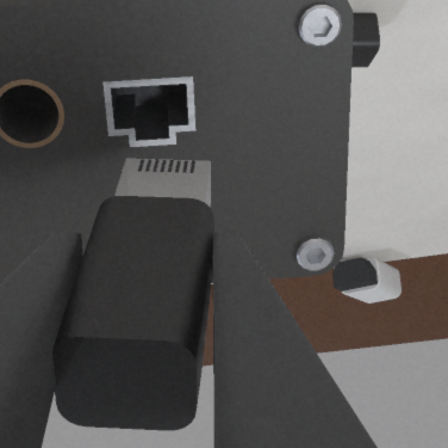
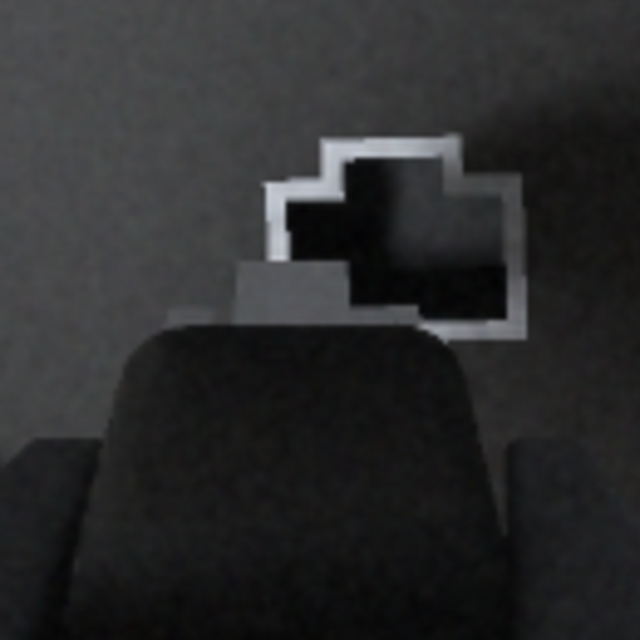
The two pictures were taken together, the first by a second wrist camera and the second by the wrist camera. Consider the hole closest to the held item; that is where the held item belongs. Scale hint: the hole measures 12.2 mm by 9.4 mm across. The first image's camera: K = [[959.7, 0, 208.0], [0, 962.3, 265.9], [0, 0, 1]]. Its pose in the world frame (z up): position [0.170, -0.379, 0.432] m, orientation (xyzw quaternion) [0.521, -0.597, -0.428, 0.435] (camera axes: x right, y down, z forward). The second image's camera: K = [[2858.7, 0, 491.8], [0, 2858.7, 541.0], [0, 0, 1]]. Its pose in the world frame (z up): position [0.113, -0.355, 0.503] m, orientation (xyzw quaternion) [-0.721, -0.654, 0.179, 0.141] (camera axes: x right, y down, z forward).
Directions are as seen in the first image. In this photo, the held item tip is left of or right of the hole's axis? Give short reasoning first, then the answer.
Tip at [169, 180], hole at [150, 106]
Gap along the axis ≈ 26.6 mm
Pushed straight in, it lands at [164, 106]
Its miss has a component of 14.3 px right
Scale that way ≈ 6.19 px/mm
Offset = 14.3 / 6.19 = 2.3 mm
Answer: Right
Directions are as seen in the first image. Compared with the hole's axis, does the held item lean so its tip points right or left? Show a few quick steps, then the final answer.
Tip at [169, 180]
30 mm back along its center line: [142, 303]
If it were straight, that would be at [176, 301]
The difference has a component of 34.3 px left
At about 8.94 px/mm, that's 34.3 / 8.94 = 3.8 mm
Its back end leans asin(3.8 / 30) = 7° that way, so its tip points right
Answer: Right
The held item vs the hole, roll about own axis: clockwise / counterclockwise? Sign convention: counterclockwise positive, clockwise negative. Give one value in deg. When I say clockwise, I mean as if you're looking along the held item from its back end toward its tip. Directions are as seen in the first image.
-3
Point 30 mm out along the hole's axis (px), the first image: [152, 192]
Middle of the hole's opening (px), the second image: [397, 260]
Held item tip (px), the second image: [294, 375]
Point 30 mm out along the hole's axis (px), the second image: [335, 392]
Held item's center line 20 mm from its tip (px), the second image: [294, 489]
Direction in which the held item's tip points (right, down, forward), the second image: [-0.07, -0.29, 0.96]
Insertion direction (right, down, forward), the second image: [0.06, -0.30, 0.95]
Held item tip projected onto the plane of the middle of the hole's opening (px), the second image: [355, 260]
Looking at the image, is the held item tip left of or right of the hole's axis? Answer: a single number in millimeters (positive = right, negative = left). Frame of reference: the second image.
-2.3
